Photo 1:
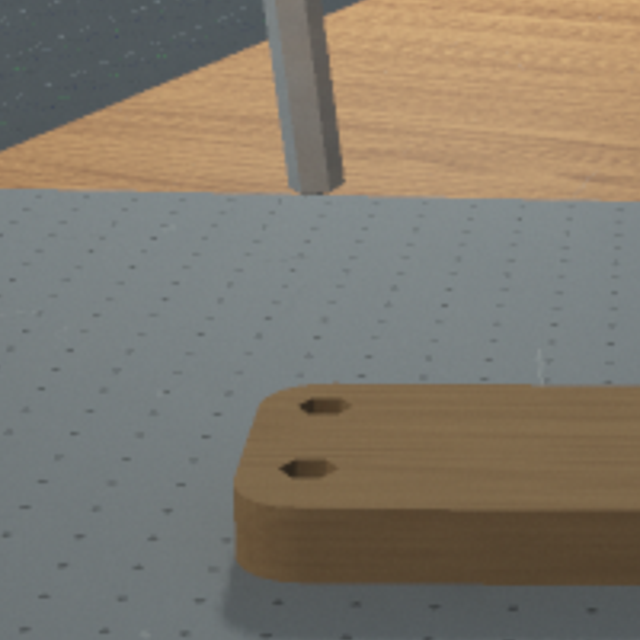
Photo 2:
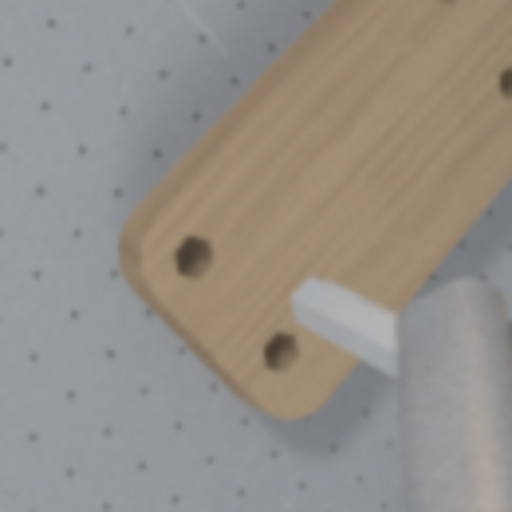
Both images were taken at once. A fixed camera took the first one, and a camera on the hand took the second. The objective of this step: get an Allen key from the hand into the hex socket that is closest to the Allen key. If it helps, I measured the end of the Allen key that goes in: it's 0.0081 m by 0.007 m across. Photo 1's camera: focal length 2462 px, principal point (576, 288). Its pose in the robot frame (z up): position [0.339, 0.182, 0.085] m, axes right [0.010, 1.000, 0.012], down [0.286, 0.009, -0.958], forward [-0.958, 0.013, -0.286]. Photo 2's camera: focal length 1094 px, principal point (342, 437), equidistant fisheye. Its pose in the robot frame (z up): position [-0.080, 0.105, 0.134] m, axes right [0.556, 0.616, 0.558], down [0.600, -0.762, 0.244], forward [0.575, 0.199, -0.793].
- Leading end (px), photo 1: (317, 187)
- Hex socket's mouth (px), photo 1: (325, 406)
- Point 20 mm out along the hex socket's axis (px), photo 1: (322, 276)
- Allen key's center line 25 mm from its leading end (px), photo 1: (294, 18)
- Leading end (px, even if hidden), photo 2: (311, 300)
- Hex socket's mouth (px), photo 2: (194, 257)
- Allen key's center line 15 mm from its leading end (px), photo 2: (368, 330)
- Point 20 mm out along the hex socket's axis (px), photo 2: (250, 270)
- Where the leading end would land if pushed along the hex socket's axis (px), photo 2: (207, 273)
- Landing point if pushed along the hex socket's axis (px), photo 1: (321, 415)
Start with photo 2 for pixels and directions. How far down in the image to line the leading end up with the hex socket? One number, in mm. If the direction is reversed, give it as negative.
-2.1
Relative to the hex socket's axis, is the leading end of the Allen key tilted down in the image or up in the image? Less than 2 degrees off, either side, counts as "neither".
Up
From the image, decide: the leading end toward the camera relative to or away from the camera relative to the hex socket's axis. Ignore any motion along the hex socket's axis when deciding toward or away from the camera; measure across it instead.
Away
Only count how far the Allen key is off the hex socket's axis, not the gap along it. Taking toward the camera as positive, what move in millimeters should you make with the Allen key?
3.3 mm
